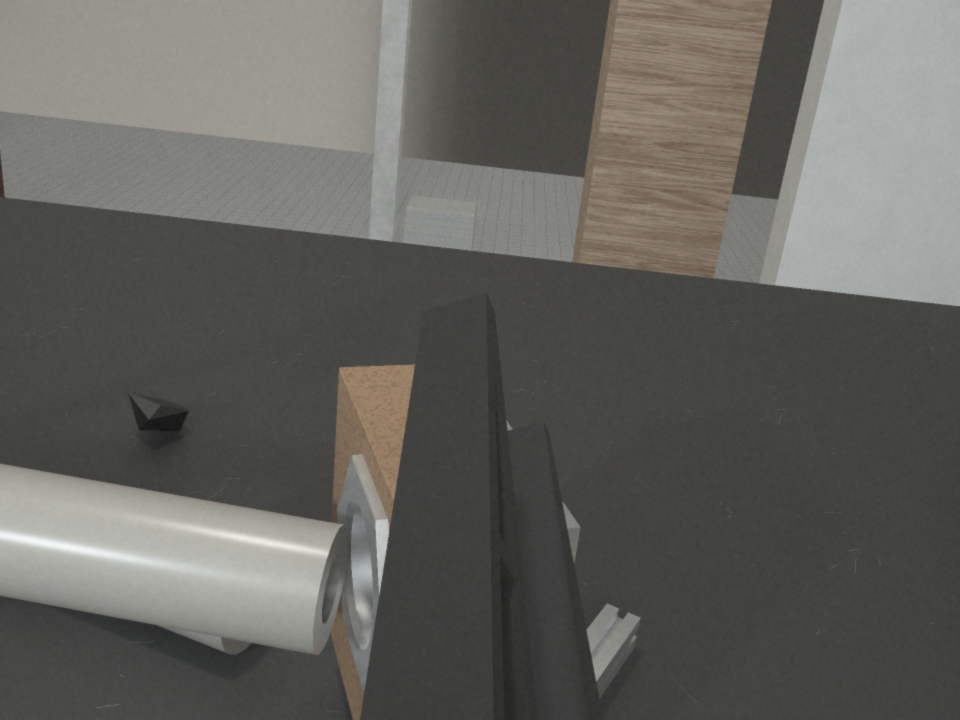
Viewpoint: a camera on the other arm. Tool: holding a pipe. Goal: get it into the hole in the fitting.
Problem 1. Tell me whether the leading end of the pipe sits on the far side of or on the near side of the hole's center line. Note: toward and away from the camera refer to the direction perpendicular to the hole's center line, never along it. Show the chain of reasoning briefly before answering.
Leading end at (331, 588), hole at (357, 573)
Gap along the axis ≈ 8.7 mm
Pushed straight in, it lands at (361, 585)
Its miss has a component of 3.2 px to the near side
Scale that way ≈ 0.64 px/mm
Offset = 3.2 / 0.64 = 5.0 mm
=> near side

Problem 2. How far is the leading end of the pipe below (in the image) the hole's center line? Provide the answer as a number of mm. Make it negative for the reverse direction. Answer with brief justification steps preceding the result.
Leading end at (331, 588), hole at (357, 573)
Gap along the axis ≈ 8.7 mm
Pushed straight in, it lands at (361, 585)
Its miss has a component of 12.8 px toward the bottom of the picture
Scale that way ≈ 3.5 px/mm
Offset = 12.8 / 3.5 = 3.7 mm
=> +3.7

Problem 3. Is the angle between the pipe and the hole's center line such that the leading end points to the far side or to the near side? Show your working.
If it were straight, the pipe would be seen about 81° from end-on
It's seen about 100° from end-on
Its back end leans 100 - 81 = 19° to the far side, so its leading end points to the near side
=> near side
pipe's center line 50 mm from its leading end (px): (163, 558)
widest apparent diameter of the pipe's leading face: 132 px
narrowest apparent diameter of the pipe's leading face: 22 px
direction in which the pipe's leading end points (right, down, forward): [0.98, 0.16, -0.07]
